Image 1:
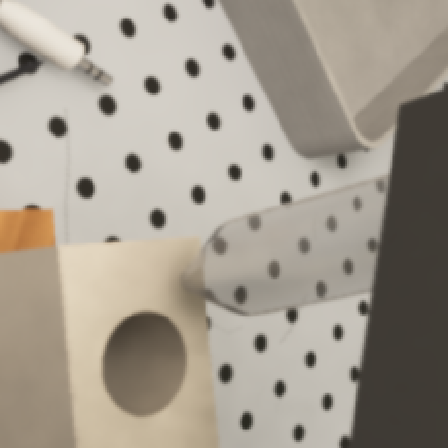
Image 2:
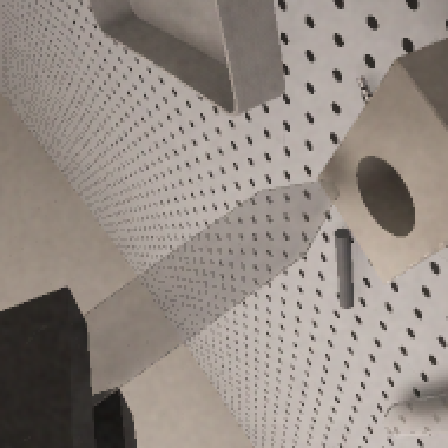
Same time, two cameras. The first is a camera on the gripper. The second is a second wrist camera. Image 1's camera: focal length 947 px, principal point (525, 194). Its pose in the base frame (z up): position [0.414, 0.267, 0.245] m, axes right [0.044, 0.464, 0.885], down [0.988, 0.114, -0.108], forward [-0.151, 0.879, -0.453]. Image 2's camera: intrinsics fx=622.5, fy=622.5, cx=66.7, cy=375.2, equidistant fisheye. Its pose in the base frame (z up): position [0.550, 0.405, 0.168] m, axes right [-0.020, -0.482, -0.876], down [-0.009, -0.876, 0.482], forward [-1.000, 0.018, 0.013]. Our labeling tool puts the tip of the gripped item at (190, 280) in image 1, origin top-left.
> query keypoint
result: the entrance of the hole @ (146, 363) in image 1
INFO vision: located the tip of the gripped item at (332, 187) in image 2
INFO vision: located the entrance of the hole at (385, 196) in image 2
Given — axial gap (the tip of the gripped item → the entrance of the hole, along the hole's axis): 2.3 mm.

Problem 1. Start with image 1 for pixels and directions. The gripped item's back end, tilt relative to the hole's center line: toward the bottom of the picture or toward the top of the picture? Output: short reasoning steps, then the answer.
Tip at (190, 280)
50 mm back along its center line: (355, 240)
If it were straight, that would be at (375, 263)
The difference has a component of 23.2 px toward the top of the picture
At about 5.18 px/mm, that's 23.2 / 5.18 = 4.5 mm
Its back end leans asin(4.5 / 50) = 5° that way, so its tip points toward the bottom of the picture
Final answer: up
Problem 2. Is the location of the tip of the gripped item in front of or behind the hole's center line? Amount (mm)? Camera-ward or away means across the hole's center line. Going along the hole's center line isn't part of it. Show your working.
Image 1: tip at (190, 280), hole at (146, 363)
Image 2: tip at (332, 187), hole at (385, 196)
Let g be the gap along the axis, d the offset away from image 1's camera, and s the offset downward in image 1
s ≈ -16.9 mm
In image 1 it looks 8.5 mm out along the axis: 0.65 g + 0.76 d + 0.05 s = 8.5
In image 2 it looks -9.0 mm across the axis (down is positive): -1.0 d - 0.07 s = -9.0
Solving: g = 2.5 mm, d = 10.2 mm
Final answer: behind, 10.2 mm
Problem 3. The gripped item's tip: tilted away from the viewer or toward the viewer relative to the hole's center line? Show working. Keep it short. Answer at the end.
Tip at (190, 280)
50 mm back along its center line: (355, 240)
If it were straight, that would be at (375, 263)
The difference has a component of 17.1 px toward the viewer
At about 3.16 px/mm, that's 17.1 / 3.16 = 5.4 mm
Its back end leans asin(5.4 / 50) = 6° that way, so its tip points away from the viewer
Final answer: away
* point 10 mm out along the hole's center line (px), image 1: (180, 361)
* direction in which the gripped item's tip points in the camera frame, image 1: [-0.82, 0.20, 0.53]
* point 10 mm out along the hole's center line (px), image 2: (355, 212)
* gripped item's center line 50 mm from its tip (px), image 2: (187, 290)
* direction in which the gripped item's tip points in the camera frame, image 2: [0.81, -0.58, -0.10]
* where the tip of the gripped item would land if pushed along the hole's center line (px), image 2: (339, 183)
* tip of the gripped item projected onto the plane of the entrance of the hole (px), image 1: (182, 281)
